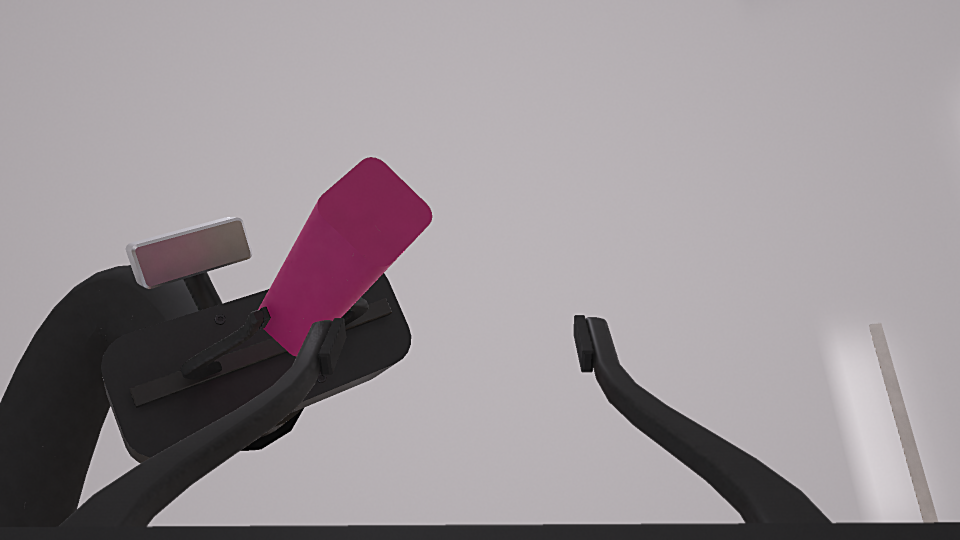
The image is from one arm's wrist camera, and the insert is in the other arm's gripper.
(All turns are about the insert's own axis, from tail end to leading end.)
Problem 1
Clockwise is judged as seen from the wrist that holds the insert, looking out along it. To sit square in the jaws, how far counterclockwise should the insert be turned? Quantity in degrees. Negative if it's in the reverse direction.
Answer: 25
